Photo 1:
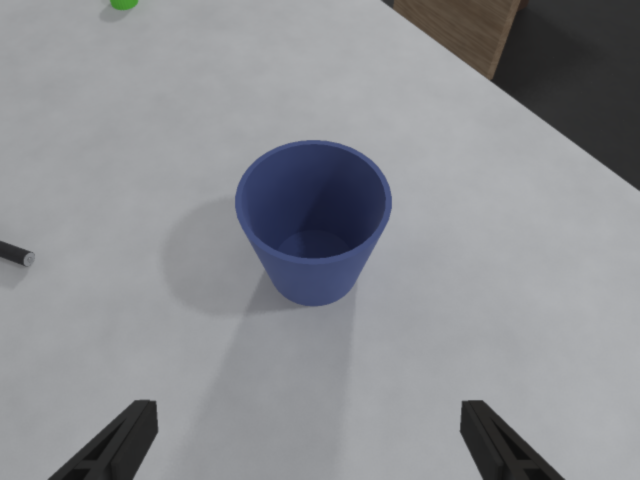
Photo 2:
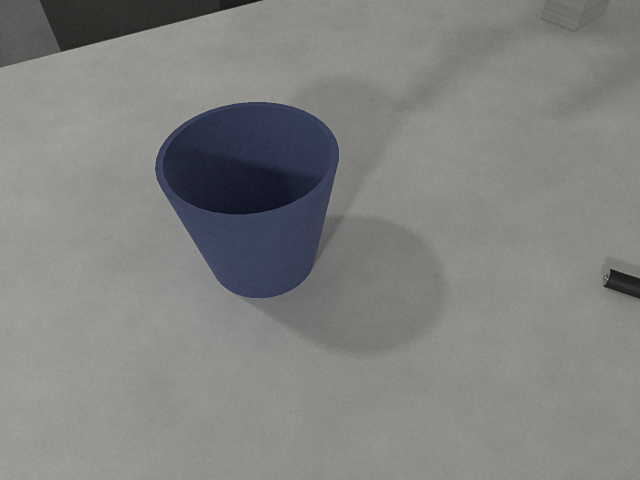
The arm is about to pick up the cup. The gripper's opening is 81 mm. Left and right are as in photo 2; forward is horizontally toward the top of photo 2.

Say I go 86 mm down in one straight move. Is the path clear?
Yes
